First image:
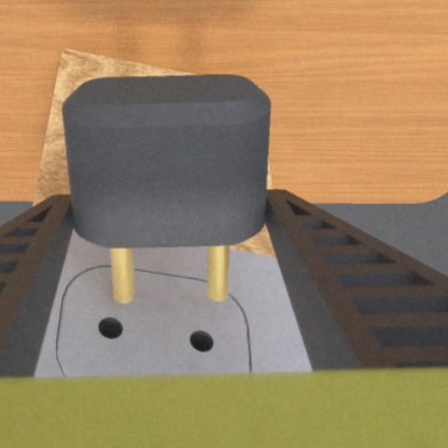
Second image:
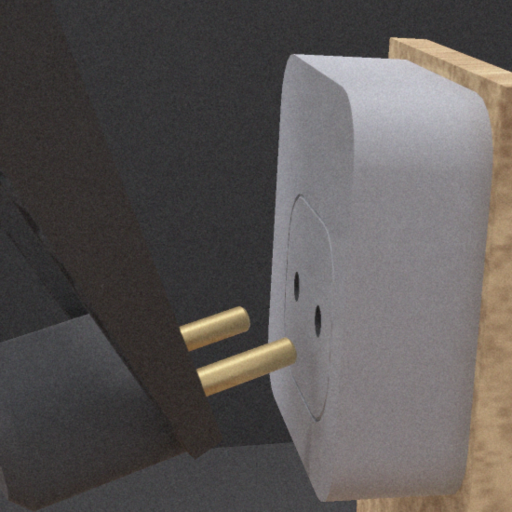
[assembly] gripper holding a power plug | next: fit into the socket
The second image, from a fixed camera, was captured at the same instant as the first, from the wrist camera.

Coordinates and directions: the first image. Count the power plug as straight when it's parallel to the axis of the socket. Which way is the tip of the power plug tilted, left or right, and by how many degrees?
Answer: Right, 18 degrees
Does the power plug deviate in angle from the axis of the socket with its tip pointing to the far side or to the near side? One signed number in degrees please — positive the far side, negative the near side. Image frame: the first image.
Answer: -9
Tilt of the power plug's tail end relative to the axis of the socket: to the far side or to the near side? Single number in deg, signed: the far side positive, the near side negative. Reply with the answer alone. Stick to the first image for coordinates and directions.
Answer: 9
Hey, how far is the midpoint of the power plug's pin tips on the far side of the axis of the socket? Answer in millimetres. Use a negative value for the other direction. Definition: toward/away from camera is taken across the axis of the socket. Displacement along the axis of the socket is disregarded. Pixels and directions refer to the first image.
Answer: 5.7
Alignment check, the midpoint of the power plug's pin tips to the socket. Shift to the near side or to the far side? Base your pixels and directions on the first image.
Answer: Near side
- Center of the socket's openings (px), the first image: (156, 334)
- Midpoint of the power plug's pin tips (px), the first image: (171, 297)
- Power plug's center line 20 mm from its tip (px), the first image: (169, 215)
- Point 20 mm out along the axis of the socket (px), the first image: (180, 276)
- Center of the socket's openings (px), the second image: (306, 303)
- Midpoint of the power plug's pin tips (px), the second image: (268, 333)
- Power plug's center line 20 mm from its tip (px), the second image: (151, 374)
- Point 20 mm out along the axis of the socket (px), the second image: (181, 304)
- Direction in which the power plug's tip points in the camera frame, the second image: [0.85, -0.27, 0.46]
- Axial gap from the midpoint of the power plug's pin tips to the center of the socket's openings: 5.8 mm
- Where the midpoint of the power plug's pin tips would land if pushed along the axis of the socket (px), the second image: (303, 332)
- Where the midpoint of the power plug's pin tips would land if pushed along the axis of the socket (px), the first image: (164, 313)
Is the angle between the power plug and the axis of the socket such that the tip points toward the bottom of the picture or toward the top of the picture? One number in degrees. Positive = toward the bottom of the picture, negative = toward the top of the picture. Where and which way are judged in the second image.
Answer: -18
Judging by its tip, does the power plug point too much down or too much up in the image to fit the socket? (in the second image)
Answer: up
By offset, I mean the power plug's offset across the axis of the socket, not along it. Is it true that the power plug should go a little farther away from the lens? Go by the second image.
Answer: No
